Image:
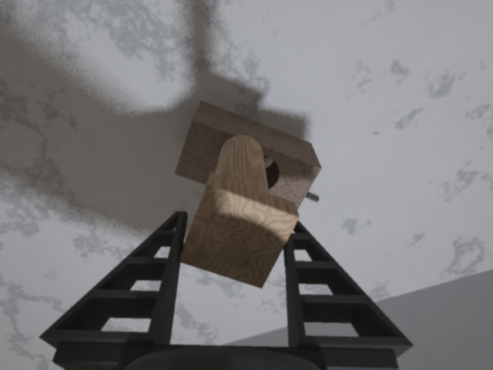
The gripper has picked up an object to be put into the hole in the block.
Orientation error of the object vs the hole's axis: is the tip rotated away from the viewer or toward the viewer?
away
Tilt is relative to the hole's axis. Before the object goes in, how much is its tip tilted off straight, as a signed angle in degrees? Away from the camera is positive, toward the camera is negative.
+7°
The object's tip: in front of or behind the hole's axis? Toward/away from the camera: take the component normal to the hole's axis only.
in front
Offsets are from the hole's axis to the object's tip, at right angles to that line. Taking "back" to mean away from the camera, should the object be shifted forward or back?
back
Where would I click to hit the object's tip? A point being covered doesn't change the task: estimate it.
[241, 155]
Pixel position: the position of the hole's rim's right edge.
[279, 173]
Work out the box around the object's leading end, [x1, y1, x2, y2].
[223, 137, 260, 172]
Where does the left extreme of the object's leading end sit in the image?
[223, 155]
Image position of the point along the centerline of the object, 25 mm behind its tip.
[241, 166]
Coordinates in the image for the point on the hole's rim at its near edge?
[258, 154]
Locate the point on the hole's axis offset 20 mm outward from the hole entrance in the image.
[258, 187]
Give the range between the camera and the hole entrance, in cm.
24.7 cm
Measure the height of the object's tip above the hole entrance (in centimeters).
0.5
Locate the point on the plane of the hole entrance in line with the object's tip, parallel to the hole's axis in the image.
[241, 152]
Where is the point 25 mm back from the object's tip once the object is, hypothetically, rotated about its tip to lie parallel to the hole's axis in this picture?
[240, 171]
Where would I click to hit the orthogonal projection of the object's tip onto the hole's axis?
[258, 177]
